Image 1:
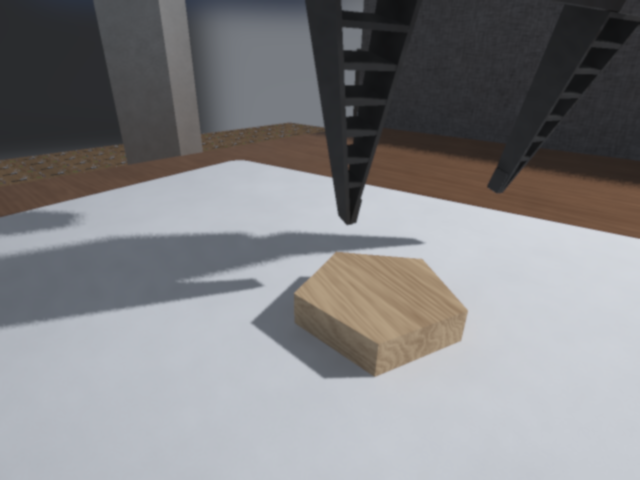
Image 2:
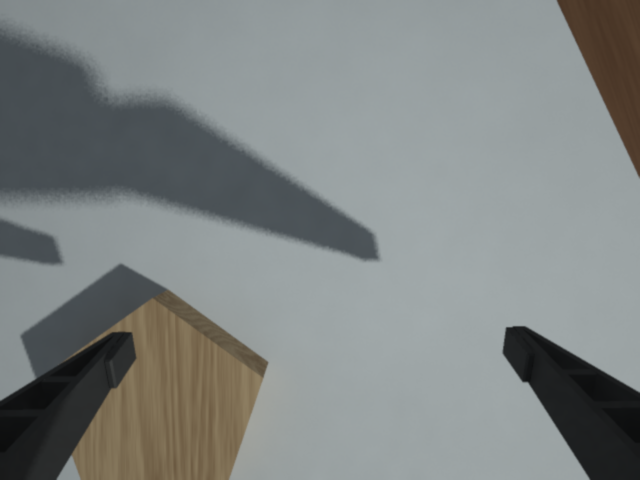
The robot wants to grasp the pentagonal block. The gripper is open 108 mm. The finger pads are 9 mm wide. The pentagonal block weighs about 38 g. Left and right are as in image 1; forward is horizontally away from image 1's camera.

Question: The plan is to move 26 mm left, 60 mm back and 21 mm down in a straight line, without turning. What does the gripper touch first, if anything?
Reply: Nothing
